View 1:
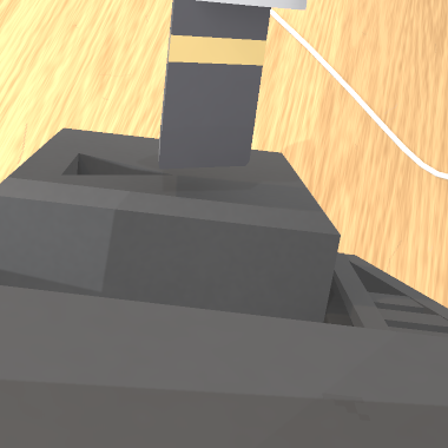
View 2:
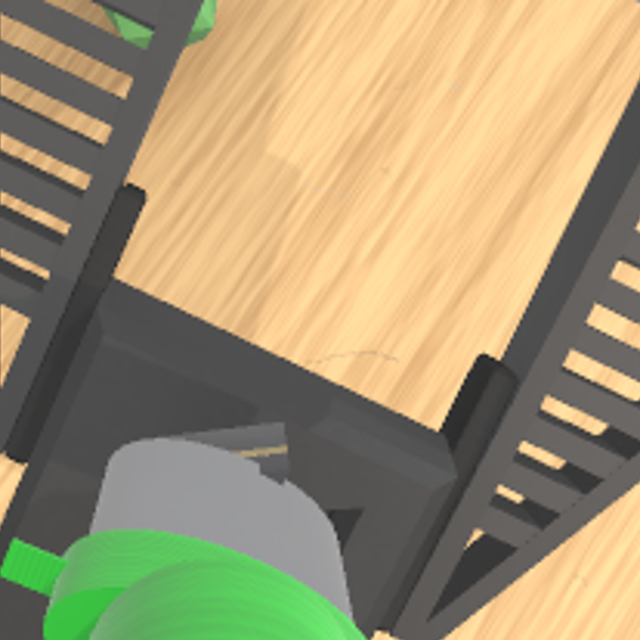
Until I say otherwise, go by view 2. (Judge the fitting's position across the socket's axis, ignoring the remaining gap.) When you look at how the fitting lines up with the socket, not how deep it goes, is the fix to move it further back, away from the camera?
Yes
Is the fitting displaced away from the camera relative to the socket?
No
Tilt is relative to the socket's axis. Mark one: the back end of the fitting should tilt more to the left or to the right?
left
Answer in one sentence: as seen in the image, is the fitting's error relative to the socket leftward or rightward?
Its error is leftward.
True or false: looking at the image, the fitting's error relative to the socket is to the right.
False
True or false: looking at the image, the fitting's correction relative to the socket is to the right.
True
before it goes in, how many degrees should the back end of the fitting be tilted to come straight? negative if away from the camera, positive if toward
-2°
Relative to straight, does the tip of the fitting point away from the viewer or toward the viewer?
away
